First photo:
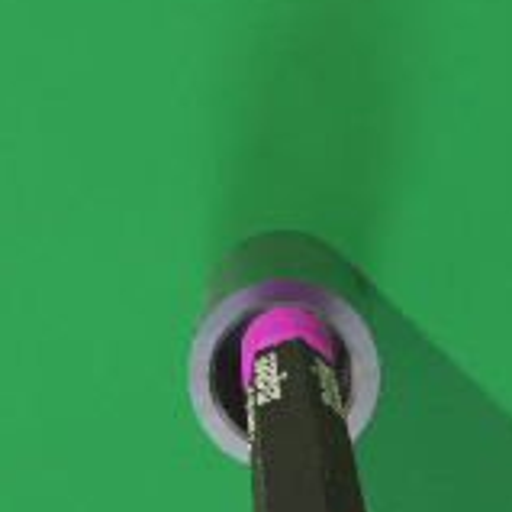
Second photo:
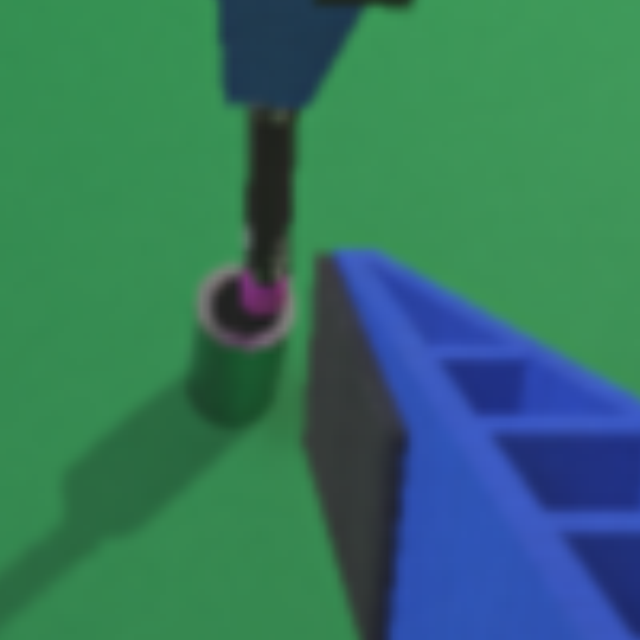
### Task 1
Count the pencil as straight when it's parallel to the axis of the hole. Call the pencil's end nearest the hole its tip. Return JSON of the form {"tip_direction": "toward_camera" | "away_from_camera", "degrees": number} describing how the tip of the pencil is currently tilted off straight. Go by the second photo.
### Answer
{"tip_direction": "away_from_camera", "degrees": 3}
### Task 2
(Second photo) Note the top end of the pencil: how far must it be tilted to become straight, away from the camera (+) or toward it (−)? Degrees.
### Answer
3°
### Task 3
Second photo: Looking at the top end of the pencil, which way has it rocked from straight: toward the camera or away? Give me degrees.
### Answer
Toward the camera, 3°
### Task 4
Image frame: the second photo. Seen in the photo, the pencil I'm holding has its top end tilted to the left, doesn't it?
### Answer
Yes
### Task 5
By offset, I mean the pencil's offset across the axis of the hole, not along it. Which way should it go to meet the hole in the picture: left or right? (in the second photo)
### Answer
Left
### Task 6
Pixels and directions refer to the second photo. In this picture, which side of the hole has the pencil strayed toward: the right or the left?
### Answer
It has strayed toward the right.
